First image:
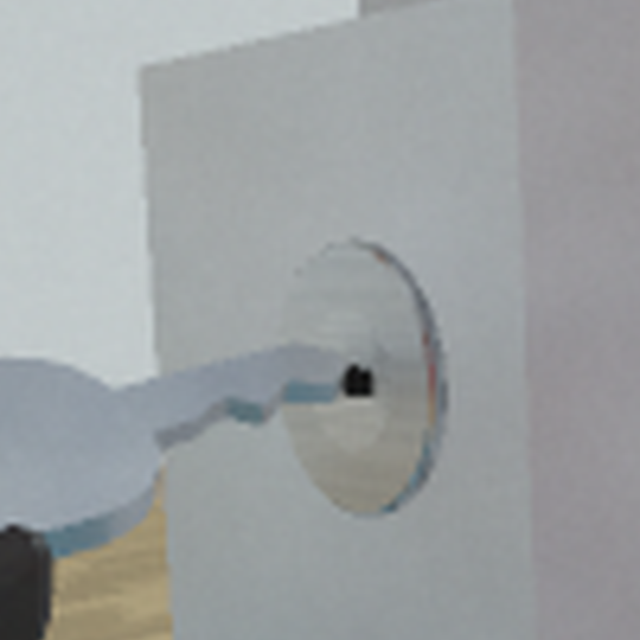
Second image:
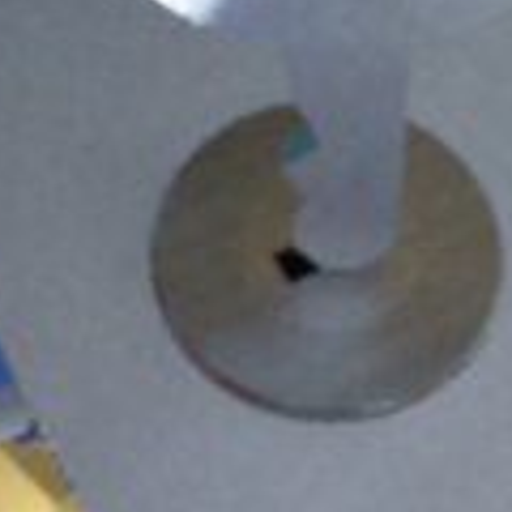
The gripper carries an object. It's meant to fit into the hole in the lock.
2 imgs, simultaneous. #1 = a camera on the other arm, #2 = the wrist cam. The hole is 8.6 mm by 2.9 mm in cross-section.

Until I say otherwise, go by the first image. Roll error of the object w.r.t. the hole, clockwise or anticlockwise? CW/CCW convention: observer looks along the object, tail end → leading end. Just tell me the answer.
clockwise

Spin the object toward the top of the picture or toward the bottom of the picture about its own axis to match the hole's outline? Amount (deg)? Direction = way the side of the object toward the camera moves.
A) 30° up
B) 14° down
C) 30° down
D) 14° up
A

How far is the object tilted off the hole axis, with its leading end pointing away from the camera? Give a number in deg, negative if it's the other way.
-1

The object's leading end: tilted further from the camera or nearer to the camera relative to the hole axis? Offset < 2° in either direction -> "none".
none

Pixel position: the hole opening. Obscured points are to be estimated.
(348, 380)

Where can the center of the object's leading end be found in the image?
(340, 367)

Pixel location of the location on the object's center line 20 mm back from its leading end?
(165, 414)

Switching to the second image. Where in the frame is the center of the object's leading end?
(341, 255)

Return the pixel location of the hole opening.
(329, 247)

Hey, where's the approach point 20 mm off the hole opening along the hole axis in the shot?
(349, 92)

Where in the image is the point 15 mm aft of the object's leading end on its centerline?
(341, 123)

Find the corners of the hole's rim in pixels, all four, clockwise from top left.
(270, 255), (368, 209), (387, 238), (289, 286)

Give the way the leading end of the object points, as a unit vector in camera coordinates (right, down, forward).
[0.00, 0.47, 0.88]

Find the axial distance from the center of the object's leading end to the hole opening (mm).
0.8 mm

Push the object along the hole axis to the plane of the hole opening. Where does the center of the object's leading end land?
(340, 260)

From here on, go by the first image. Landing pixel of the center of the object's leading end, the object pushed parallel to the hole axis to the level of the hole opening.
(346, 366)
